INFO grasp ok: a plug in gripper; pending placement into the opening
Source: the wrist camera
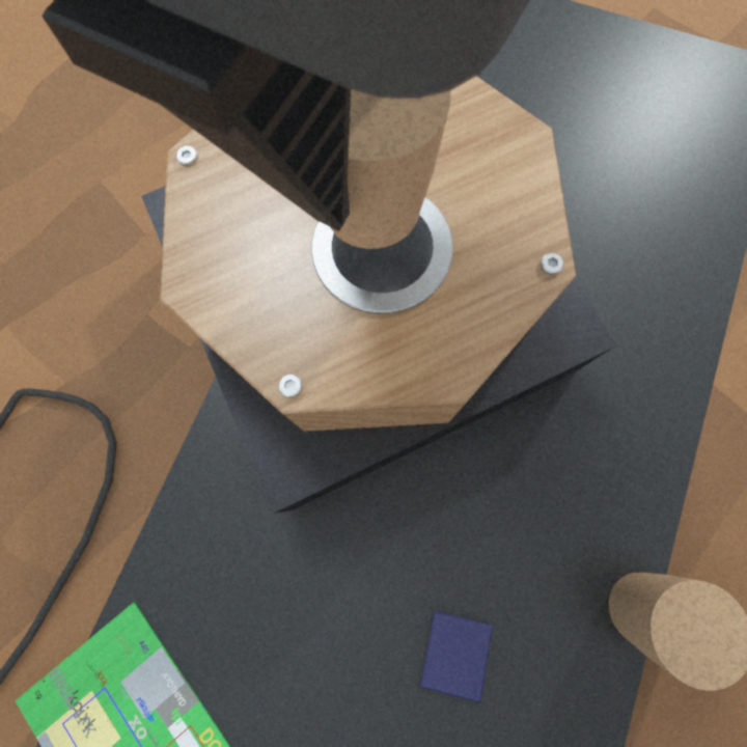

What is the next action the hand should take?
Tilt the plug's rear end 2 degrees closer to the camera, pivoting on its leading end. Shift the plug 3 mm right and 5 mm closer to the camera. Then slide it straight in.

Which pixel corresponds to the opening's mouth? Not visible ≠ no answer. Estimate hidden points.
[382, 245]

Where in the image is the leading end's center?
[371, 205]

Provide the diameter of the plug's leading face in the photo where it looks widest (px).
97 px

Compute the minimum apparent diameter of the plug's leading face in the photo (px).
84 px

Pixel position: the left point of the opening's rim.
[330, 246]

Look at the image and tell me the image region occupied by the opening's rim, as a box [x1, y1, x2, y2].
[330, 199, 433, 293]

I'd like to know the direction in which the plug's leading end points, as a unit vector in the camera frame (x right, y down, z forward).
[0.00, 0.28, 0.96]

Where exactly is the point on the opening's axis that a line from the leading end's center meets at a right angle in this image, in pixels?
[381, 220]

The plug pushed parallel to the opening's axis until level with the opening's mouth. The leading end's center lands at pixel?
[372, 231]
